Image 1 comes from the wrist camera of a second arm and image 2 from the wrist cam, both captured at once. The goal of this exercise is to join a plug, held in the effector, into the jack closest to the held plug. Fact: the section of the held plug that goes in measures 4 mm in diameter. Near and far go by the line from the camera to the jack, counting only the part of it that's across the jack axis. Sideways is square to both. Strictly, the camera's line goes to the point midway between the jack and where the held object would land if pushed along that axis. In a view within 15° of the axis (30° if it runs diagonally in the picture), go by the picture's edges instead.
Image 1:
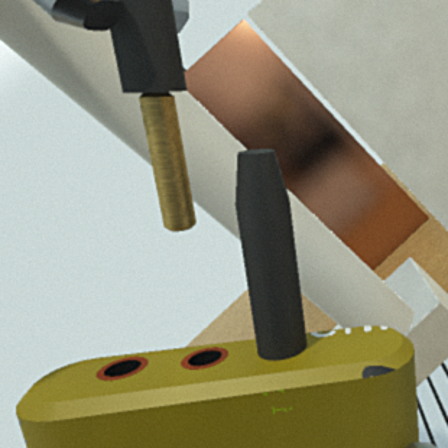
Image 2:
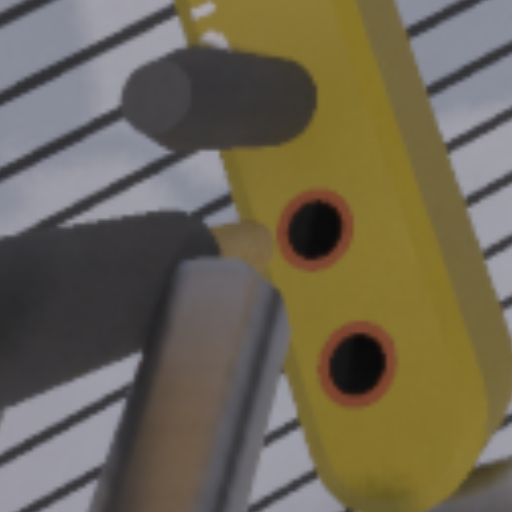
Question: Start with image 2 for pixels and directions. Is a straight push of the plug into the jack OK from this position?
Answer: Yes. It's lined up and straight, so guide it straight in.
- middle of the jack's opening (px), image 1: (205, 358)
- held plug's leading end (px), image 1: (181, 228)
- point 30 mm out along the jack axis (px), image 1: (167, 153)
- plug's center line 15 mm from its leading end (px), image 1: (160, 116)
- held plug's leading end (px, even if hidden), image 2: (247, 249)
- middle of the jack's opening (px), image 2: (315, 229)
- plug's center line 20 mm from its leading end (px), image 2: (149, 278)
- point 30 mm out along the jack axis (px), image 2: (202, 262)
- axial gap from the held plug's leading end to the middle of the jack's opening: 19.8 mm
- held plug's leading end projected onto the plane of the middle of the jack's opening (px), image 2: (315, 229)
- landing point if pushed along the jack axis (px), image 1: (205, 358)
